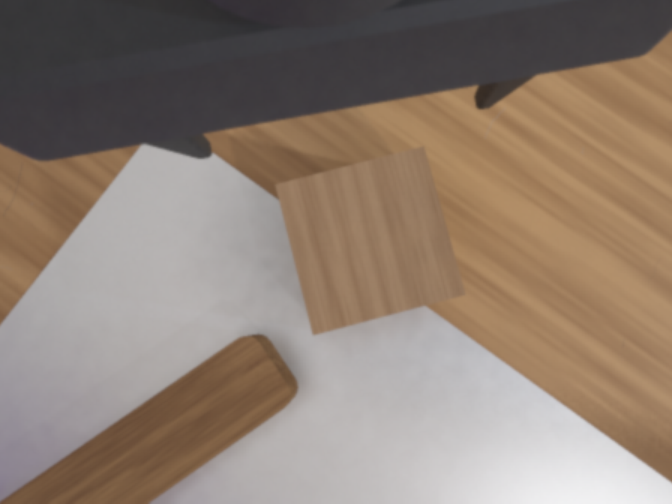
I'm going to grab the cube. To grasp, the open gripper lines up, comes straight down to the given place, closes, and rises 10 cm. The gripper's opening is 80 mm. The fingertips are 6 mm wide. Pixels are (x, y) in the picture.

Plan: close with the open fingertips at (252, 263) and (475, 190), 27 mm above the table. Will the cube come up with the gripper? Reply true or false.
true
